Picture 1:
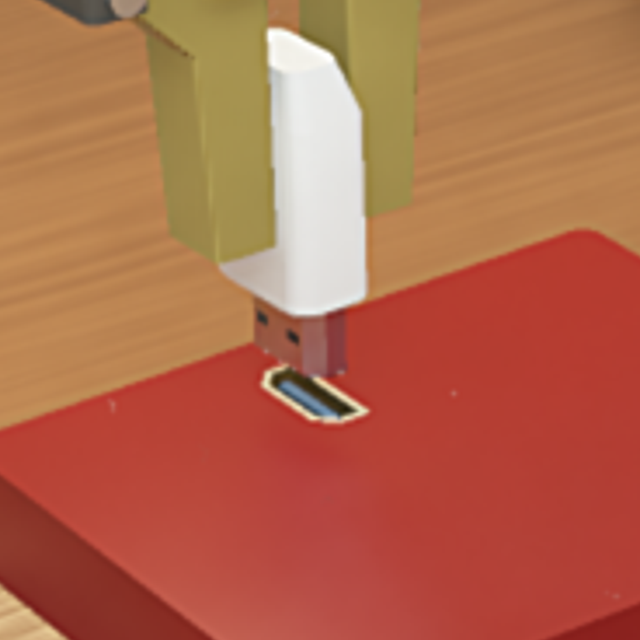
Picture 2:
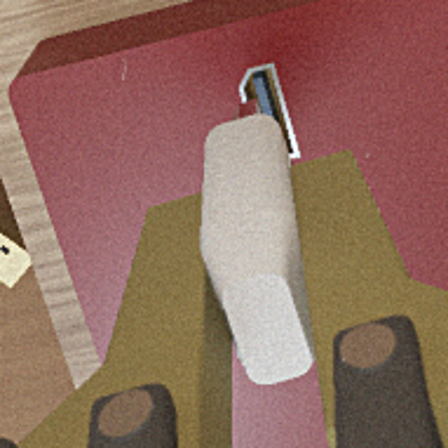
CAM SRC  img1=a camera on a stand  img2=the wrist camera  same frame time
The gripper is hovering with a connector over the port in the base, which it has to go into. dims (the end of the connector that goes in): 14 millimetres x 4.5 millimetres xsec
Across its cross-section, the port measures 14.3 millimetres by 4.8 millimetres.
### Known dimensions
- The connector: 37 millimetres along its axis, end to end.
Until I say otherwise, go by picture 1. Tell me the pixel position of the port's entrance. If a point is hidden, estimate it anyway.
(309, 394)
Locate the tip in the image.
(295, 356)
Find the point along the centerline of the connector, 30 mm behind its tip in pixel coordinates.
(286, 112)
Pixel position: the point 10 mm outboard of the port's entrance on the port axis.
(303, 316)
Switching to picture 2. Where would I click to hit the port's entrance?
(267, 114)
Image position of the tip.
(255, 145)
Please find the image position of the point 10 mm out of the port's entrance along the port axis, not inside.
(268, 148)
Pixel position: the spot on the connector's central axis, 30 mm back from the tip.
(264, 281)
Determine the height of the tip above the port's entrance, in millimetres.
6.1 mm
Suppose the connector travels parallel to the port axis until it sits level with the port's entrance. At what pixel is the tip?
(255, 125)
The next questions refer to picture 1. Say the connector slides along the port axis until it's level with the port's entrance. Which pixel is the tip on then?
(298, 404)
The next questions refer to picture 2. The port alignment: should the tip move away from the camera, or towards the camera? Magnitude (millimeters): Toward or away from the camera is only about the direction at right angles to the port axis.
towards, 1.7 mm
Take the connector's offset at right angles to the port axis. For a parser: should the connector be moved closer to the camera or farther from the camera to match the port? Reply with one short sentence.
It should be moved closer to the camera.
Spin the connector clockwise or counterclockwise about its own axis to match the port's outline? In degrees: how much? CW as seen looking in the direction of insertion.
clockwise, 2°
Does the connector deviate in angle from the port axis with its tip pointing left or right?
left
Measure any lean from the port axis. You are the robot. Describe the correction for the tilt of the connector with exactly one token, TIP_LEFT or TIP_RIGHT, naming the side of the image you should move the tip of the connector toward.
TIP_RIGHT
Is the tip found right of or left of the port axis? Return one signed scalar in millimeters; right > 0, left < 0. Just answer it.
-1.8
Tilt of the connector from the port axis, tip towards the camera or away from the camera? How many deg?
away, 1°
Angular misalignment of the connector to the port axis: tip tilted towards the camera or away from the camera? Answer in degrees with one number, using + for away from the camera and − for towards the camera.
+1
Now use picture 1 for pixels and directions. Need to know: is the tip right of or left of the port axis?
left
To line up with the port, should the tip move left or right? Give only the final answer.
right
